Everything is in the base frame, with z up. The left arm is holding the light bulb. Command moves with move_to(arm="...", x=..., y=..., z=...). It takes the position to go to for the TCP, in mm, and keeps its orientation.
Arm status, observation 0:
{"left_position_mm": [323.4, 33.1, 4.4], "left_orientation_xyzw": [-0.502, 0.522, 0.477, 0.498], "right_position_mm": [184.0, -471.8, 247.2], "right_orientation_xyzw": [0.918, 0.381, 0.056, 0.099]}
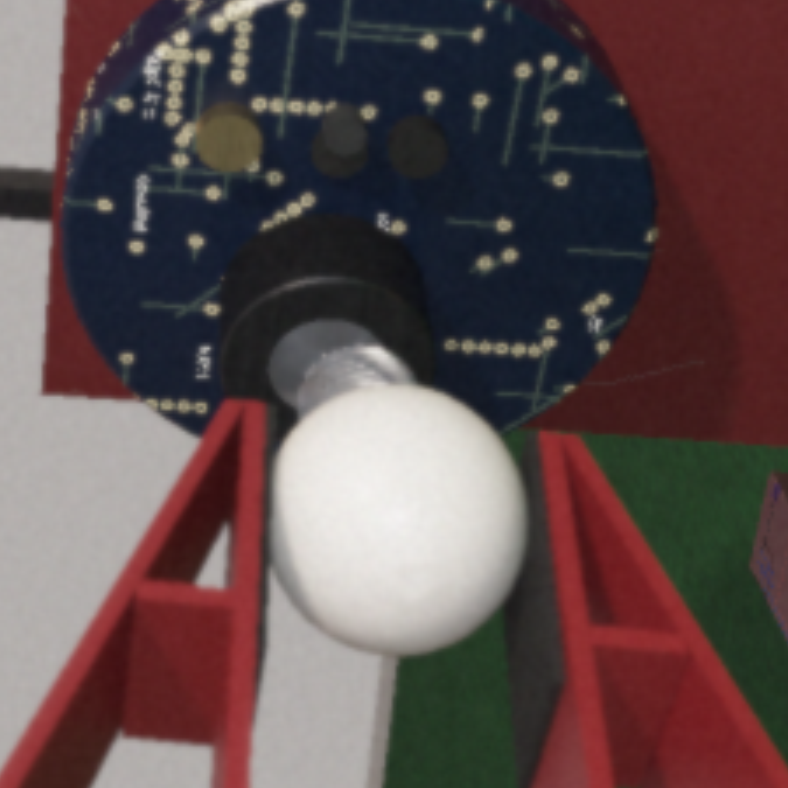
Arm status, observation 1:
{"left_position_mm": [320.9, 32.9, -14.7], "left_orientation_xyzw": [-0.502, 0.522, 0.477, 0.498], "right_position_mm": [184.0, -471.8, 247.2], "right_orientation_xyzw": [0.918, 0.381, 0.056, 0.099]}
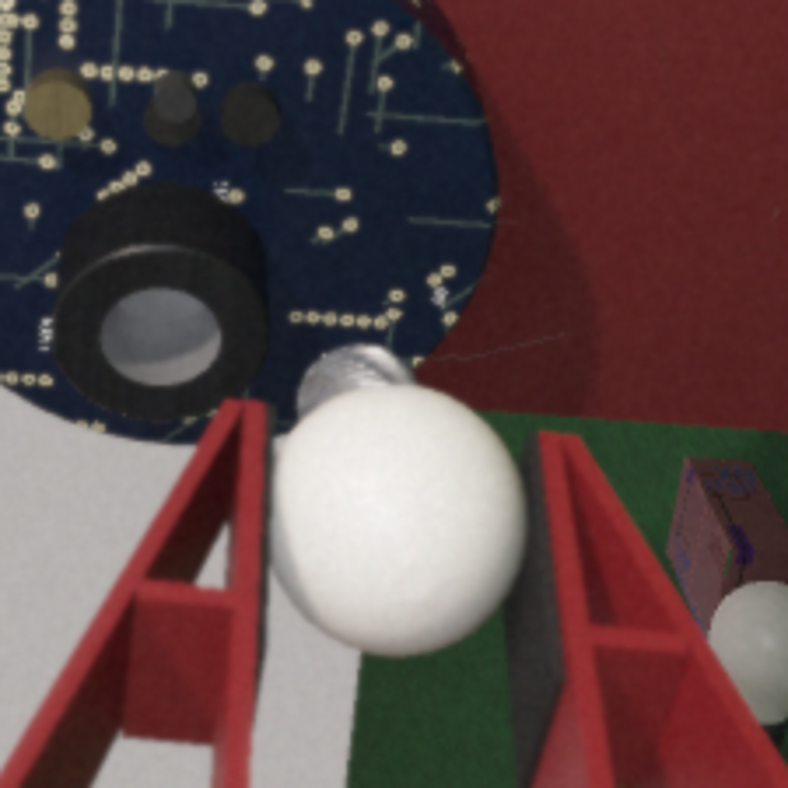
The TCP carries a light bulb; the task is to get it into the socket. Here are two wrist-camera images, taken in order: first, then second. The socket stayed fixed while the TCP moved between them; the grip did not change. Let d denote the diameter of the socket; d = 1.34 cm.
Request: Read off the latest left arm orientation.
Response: [-0.502, 0.522, 0.477, 0.498]
